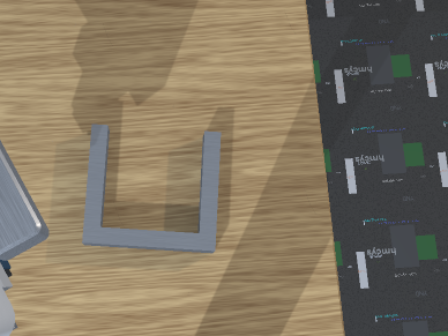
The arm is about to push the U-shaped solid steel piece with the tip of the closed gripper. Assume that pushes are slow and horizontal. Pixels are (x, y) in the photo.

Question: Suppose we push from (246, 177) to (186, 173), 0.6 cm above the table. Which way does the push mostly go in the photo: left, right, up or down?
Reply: left

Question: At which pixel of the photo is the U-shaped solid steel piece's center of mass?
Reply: (151, 203)

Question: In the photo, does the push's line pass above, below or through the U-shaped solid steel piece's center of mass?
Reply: Above it

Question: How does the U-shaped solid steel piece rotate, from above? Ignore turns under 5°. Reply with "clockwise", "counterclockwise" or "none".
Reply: counterclockwise
